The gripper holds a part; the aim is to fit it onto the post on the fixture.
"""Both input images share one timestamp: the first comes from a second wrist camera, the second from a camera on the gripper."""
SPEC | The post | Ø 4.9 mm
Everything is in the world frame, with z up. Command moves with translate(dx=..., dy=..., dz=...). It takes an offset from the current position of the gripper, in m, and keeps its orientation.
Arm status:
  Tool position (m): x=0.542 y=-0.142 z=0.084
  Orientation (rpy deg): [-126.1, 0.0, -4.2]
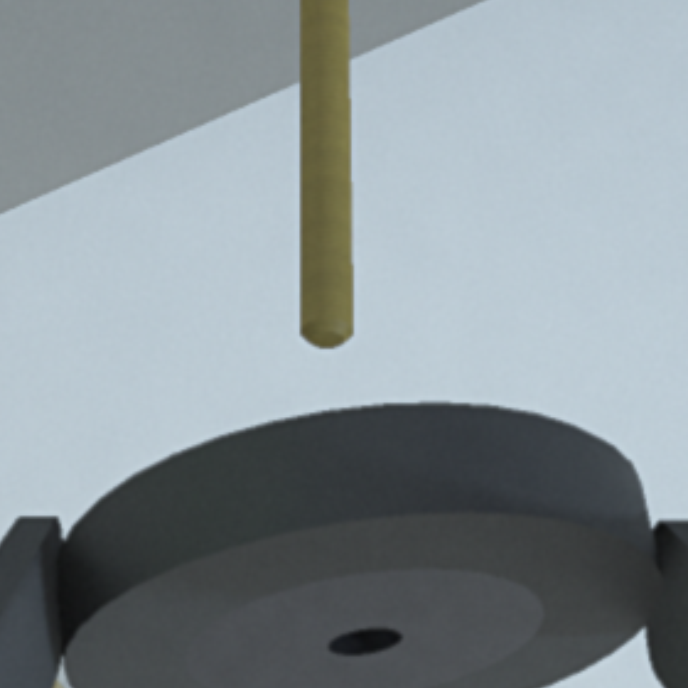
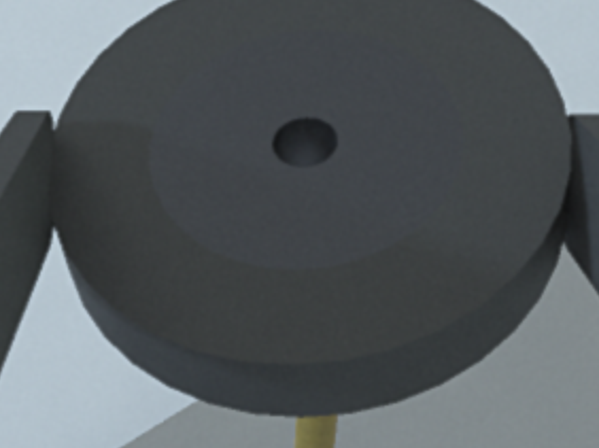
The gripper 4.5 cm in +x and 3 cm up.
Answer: translate(dx=0.045, dy=0.000, dz=0.030)

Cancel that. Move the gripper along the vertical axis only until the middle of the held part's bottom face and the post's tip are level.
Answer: translate(dx=0.000, dy=0.000, dz=-0.019)

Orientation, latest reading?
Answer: [-126.1, 0.0, -4.2]
